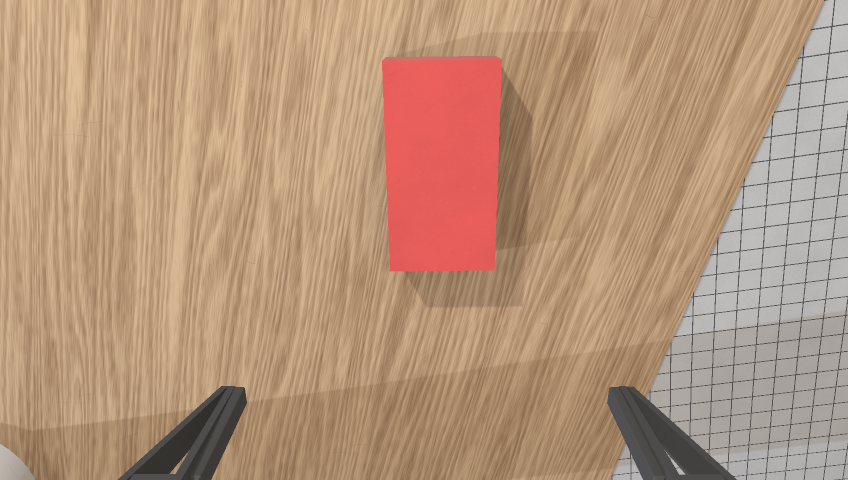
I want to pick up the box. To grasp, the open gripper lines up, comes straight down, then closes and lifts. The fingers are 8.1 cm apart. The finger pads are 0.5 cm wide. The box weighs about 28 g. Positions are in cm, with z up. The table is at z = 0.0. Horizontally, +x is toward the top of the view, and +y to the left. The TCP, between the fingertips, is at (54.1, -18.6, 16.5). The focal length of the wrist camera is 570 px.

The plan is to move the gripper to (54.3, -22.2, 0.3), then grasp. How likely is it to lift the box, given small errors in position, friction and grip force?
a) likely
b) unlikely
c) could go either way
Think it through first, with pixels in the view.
Open fingertips: (417, 186) and (583, 186)
Their height above the table: 0.3 cm
Way in: a finger hits the box at (412, 194).
Answer: b
